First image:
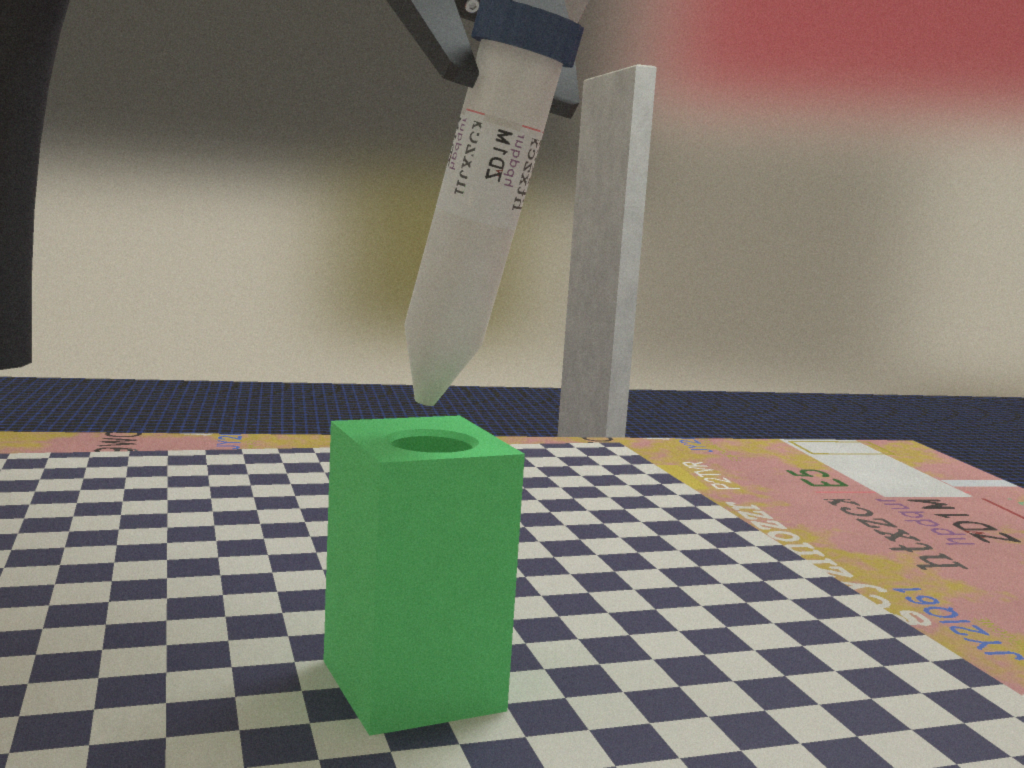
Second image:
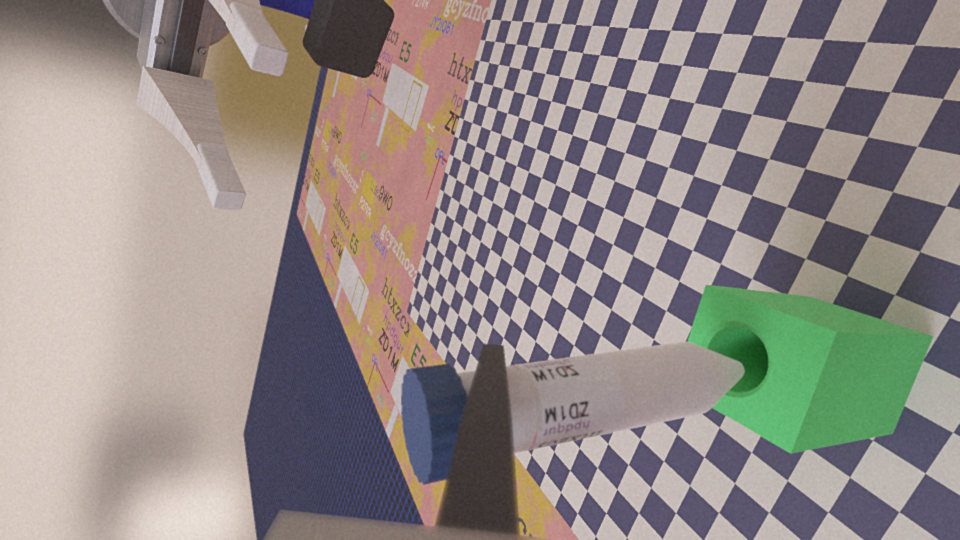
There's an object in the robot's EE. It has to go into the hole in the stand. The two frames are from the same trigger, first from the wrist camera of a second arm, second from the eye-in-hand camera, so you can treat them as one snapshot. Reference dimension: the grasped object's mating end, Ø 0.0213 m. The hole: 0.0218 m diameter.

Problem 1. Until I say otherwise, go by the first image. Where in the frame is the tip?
(424, 402)

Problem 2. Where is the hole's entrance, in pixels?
(431, 440)

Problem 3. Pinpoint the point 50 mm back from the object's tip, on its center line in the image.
(474, 222)

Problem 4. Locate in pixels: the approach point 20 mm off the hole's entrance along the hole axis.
(435, 365)

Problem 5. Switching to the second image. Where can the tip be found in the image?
(737, 369)

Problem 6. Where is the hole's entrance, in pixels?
(733, 358)

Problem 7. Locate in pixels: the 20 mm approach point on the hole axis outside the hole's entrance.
(695, 359)

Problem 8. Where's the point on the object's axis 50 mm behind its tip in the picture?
(603, 392)

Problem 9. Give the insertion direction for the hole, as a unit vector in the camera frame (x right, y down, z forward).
[0.84, 0.08, 0.53]

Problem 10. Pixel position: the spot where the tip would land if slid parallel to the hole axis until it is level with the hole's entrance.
(752, 368)

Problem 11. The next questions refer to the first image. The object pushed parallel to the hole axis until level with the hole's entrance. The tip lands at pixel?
(422, 433)

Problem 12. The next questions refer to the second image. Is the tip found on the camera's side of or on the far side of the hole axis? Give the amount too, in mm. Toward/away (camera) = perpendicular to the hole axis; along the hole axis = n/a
camera's side, 6.4 mm

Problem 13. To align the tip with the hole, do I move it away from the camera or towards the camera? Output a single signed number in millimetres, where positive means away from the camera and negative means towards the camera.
6.4

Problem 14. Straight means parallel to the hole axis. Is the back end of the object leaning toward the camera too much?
No

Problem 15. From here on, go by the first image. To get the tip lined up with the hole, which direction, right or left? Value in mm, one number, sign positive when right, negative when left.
2.4
